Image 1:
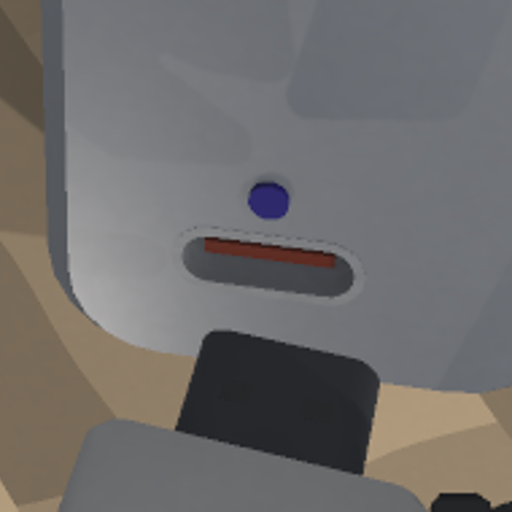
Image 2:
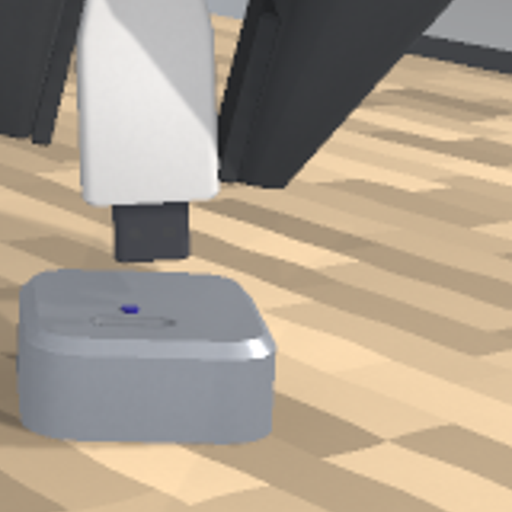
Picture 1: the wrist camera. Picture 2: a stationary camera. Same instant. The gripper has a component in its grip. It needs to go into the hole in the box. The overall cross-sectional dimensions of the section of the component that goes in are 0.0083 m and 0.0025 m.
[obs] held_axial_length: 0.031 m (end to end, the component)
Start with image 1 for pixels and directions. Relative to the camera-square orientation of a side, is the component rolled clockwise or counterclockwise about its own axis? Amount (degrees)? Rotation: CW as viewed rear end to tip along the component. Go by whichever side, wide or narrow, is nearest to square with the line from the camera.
8° counterclockwise

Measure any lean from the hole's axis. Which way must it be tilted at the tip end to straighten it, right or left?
left

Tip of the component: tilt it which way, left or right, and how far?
5° to the left

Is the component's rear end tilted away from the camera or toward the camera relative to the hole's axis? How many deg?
3° away

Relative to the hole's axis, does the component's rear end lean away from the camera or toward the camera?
Away

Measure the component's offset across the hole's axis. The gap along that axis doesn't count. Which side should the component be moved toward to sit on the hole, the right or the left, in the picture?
left

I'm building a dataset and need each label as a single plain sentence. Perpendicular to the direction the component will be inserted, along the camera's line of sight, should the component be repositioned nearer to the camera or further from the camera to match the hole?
It should be repositioned further from the camera.

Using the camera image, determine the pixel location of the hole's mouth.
(267, 266)

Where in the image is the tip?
(291, 360)

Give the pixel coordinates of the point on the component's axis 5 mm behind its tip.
(267, 454)

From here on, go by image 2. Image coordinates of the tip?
(152, 258)

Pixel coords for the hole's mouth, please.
(132, 321)

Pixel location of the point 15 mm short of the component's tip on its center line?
(147, 124)

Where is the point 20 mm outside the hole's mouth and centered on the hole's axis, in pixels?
(142, 139)

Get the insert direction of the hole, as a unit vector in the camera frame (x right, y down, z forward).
[-0.05, 1.00, 0.08]

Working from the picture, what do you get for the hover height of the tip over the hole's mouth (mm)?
6.7

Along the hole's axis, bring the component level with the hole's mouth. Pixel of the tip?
(149, 319)

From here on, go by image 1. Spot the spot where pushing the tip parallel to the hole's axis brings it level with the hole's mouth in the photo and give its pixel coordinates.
(305, 252)
